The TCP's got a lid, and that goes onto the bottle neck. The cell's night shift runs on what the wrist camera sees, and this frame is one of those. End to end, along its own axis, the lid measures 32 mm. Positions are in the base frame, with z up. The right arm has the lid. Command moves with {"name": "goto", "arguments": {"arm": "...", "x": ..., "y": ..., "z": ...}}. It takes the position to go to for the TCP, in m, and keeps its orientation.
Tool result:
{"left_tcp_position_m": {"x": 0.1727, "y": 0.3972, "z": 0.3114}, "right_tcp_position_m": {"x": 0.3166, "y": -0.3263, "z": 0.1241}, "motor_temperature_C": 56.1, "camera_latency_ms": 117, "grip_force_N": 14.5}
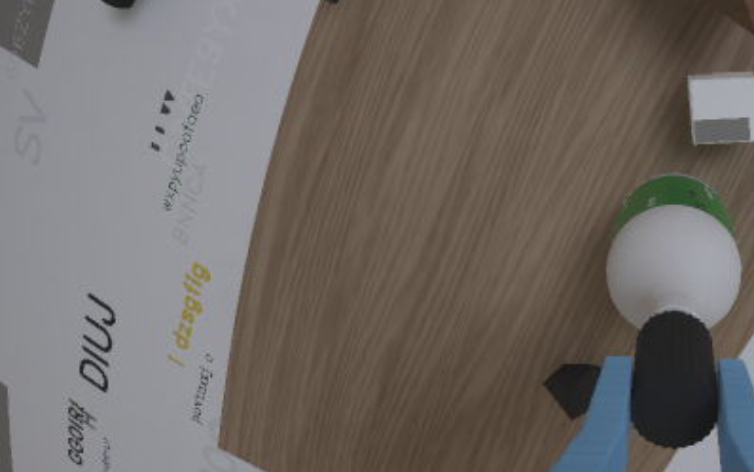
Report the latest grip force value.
14.5 N

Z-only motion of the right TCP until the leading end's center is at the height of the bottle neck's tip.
{"name": "goto", "arguments": {"arm": "right", "x": 0.3166, "y": -0.3263, "z": 0.1163}}

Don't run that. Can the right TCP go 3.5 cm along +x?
{"name": "goto", "arguments": {"arm": "right", "x": 0.3516, "y": -0.3263, "z": 0.1241}}
